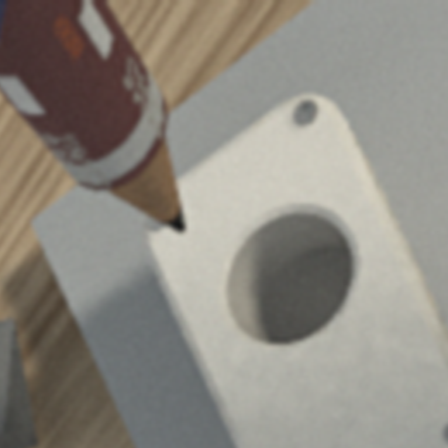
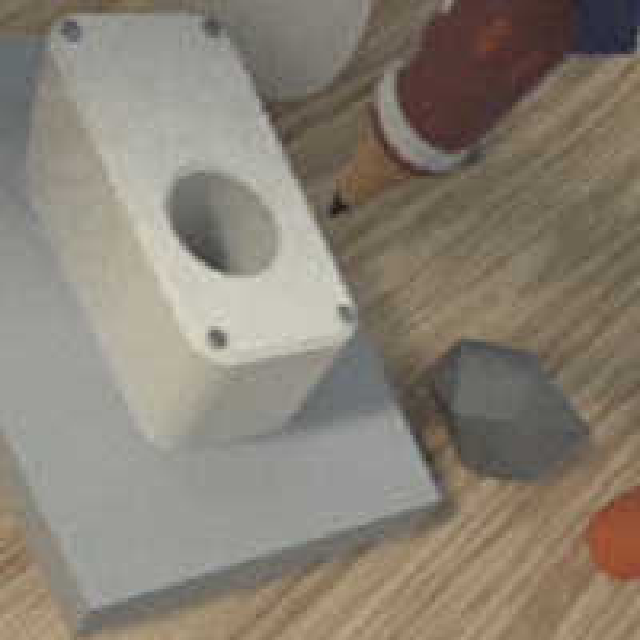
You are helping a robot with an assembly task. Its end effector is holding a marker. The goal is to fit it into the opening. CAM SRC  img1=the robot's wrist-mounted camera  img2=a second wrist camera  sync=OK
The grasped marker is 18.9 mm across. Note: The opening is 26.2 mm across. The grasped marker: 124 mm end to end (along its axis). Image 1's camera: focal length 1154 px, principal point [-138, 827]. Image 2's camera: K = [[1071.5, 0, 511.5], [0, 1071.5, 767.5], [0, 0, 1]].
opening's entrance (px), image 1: [286, 278]
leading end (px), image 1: [181, 228]
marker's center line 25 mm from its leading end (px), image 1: [141, 172]
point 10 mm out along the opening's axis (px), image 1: [277, 270]
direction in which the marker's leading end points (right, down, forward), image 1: [0.53, -0.03, 0.85]
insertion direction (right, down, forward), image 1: [0.51, -0.23, 0.83]
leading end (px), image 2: [332, 213]
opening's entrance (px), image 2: [227, 220]
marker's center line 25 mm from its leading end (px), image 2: [381, 161]
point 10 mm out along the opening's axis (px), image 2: [240, 192]
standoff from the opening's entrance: 22.8 mm
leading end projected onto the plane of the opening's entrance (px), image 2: [296, 272]
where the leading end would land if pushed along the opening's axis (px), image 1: [210, 249]
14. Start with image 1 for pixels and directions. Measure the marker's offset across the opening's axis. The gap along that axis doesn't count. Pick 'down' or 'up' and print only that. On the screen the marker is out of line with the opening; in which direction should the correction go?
down
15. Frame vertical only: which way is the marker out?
Toward the top
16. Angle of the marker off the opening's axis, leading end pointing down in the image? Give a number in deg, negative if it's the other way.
12
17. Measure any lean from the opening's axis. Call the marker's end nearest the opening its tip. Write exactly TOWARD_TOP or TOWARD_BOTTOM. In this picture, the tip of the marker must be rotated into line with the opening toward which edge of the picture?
TOWARD_TOP
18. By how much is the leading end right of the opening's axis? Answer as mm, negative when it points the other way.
-16.8
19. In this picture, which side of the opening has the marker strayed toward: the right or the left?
It has strayed toward the left.
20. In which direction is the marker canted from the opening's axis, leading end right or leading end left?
right
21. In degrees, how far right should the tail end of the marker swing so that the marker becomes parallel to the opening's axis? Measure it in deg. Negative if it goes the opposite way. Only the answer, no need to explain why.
2
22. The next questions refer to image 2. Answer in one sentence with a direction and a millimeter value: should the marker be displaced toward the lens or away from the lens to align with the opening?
It should be displaced 1.2 mm away from the lens.
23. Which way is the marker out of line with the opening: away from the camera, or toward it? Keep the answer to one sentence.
It is out of line toward the camera.
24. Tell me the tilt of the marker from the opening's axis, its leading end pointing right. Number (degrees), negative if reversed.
-6
